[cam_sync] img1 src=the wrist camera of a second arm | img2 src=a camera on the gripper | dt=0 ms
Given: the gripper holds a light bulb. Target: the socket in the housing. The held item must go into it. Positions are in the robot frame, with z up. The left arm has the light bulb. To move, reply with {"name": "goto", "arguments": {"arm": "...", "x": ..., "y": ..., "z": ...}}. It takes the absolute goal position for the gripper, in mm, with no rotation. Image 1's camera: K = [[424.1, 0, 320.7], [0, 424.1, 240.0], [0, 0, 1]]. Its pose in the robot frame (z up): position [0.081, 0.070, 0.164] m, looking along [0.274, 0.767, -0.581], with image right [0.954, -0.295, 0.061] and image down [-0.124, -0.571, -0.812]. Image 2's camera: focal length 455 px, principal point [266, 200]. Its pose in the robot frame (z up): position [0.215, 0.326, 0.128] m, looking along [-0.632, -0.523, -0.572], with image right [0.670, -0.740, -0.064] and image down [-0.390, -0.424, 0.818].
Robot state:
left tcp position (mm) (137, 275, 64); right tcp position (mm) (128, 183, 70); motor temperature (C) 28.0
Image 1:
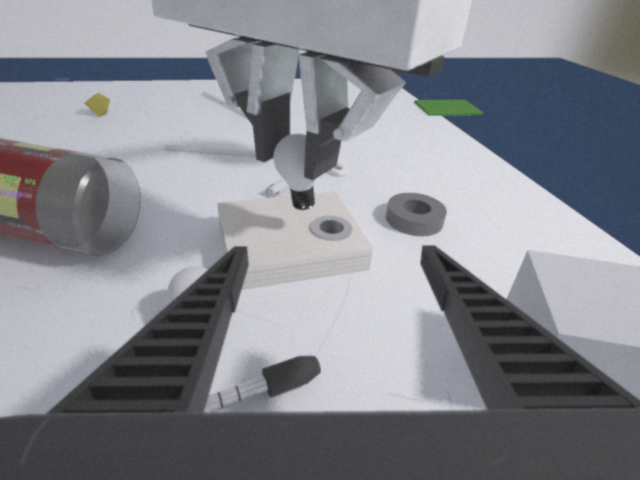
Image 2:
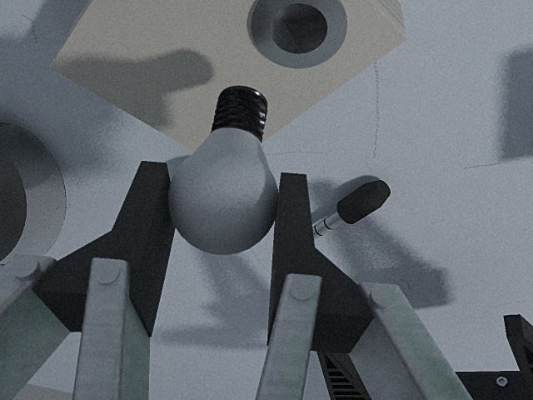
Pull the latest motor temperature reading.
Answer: 28.0 C

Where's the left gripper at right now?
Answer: (137, 275, 64)

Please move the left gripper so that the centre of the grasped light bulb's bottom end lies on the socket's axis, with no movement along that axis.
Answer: {"name": "goto", "arguments": {"arm": "left", "x": 155, "y": 272, "z": 64}}
